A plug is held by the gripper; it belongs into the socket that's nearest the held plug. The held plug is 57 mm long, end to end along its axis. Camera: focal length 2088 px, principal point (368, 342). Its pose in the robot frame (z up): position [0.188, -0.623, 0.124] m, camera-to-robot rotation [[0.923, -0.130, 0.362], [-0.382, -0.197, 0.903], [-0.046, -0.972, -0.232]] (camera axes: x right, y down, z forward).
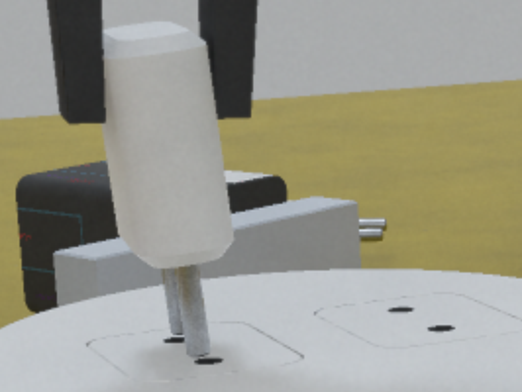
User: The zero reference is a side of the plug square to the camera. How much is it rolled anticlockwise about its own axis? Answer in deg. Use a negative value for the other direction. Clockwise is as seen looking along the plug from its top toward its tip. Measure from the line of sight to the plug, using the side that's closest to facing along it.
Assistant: 7
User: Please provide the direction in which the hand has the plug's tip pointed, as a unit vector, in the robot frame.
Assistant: [0.08, -0.02, -1.00]
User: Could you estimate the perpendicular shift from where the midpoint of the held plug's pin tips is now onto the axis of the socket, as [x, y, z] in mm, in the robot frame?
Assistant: [0.2, -0.1, 0.0]
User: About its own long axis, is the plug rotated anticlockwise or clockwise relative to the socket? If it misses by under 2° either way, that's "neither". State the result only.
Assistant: clockwise
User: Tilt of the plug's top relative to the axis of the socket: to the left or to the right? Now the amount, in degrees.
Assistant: 4° left
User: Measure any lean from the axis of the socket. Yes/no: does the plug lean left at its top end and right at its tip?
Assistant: yes
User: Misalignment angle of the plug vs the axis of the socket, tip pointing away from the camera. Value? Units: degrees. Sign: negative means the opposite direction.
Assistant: 0
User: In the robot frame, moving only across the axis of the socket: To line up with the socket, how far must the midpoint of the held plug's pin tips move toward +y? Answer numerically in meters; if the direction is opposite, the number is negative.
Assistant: -0.0001
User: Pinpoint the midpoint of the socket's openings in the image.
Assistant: (192, 350)
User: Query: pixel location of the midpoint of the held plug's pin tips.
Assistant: (190, 343)
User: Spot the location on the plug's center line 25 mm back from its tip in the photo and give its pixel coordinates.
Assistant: (170, 209)
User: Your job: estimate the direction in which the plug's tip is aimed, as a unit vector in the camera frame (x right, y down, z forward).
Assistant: [0.12, 0.96, 0.24]
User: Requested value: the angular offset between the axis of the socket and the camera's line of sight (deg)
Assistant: 77
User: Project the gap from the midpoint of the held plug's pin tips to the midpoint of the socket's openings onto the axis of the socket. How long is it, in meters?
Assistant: 0.0012 m
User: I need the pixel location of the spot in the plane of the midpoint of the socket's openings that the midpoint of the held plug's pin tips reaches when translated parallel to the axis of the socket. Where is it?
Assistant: (191, 350)
